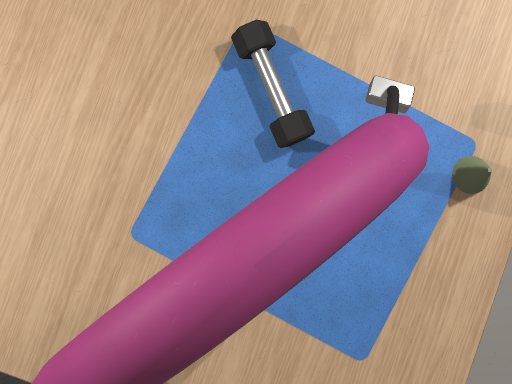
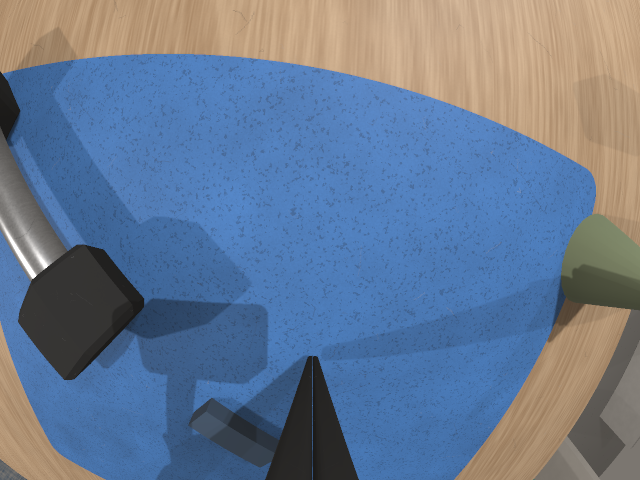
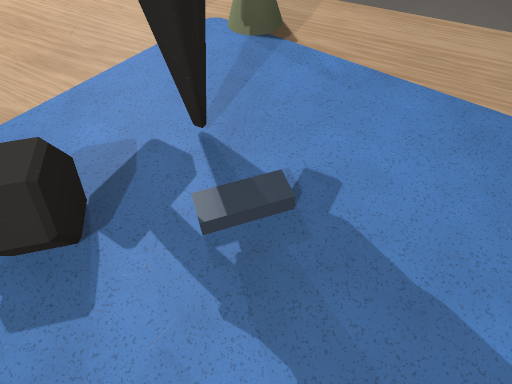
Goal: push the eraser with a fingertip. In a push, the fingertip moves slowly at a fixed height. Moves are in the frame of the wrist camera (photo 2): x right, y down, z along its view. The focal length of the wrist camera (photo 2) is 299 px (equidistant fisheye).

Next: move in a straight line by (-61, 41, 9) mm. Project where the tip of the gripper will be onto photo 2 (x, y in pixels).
(203, 413)

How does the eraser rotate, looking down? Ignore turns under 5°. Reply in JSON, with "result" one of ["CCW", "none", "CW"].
{"result": "CCW"}

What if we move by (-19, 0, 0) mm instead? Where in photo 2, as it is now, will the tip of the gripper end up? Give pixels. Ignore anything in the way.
(272, 360)

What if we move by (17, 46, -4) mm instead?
(348, 444)
